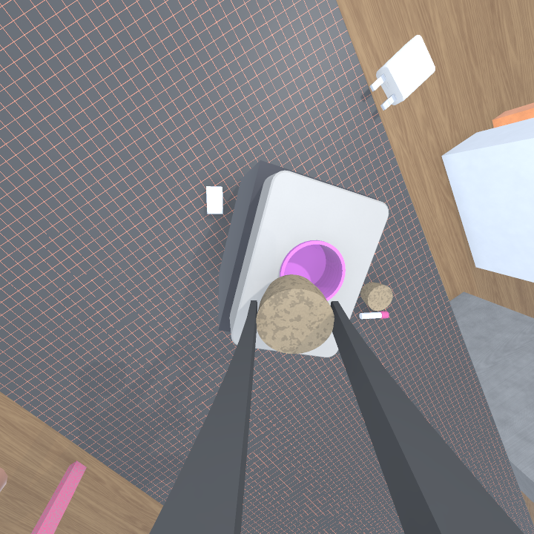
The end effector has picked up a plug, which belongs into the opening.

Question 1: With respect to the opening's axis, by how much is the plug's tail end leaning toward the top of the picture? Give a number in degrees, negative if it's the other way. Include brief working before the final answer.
Leading end at (291, 298)
20 mm back along its center line: (294, 320)
If it were straight, that would be at (303, 315)
The difference has a component of 5.2 px toward the bottom of the picture
At about 1.99 px/mm, that's 5.2 / 1.99 = 2.6 mm
Its tail end leans asin(2.6 / 20) = 7° that way, so its leading end points toward the top of the picture
=> -7

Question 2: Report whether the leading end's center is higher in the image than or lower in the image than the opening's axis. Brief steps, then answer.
Leading end at (291, 298), opening at (313, 274)
Gap along the axis ≈ 4.6 mm
Pushed straight in, it lands at (288, 295)
Its miss has a component of 18.7 px toward the bottom of the picture
Scale that way ≈ 1.71 px/mm
Offset = 18.7 / 1.71 = 10.9 mm
=> Lower

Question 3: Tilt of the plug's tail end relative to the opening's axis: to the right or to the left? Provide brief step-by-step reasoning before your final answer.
Leading end at (291, 298)
20 mm back along its center line: (294, 320)
If it were straight, that would be at (303, 315)
The difference has a component of 8.3 px to the left
At about 2.11 px/mm, that's 8.3 / 2.11 = 3.9 mm
Its tail end leans asin(3.9 / 20) = 11° that way, so its leading end points to the right
=> Left
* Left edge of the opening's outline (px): (283, 276)
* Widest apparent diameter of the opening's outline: 62 px
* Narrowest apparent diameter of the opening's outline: 55 px
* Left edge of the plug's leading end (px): (264, 297)
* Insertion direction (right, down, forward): [-0.19, -0.27, 0.95]
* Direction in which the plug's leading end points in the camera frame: [0.01, -0.39, 0.92]
